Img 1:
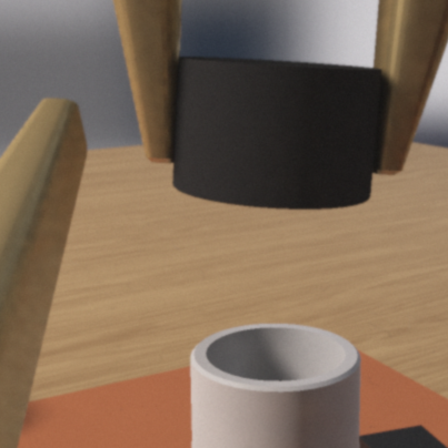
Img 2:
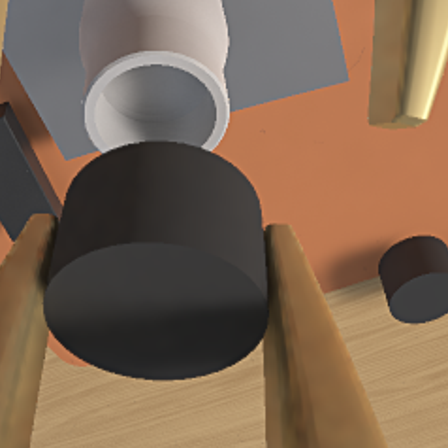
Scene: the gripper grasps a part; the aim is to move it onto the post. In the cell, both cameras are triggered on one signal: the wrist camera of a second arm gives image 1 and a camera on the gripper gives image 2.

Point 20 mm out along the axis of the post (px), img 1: (275, 263)
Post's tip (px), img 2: (155, 116)
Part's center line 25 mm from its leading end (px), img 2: (155, 315)
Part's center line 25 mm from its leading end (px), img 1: (279, 68)
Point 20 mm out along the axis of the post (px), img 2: (157, 167)
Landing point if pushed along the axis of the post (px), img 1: (271, 351)

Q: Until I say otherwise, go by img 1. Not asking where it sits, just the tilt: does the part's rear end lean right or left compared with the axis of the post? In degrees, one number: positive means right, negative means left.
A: 4

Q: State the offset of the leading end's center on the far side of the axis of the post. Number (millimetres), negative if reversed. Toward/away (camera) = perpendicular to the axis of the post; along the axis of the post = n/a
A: 1
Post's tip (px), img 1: (275, 352)
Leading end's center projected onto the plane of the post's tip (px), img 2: (159, 119)
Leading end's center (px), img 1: (271, 189)
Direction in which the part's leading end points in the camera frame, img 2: [0.07, -0.77, 0.64]

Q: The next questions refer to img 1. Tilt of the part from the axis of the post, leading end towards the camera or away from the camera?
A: Towards

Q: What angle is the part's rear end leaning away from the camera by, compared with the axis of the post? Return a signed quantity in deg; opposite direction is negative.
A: 2

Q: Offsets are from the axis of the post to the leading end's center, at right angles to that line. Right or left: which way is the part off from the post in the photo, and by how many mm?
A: Left, 1 mm

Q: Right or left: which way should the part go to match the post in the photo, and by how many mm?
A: Right, 1 mm
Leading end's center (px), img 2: (162, 218)

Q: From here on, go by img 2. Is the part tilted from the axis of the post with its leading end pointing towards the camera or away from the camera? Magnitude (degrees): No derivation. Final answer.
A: Towards, 1°

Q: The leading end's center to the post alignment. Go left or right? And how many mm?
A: Left, 1 mm
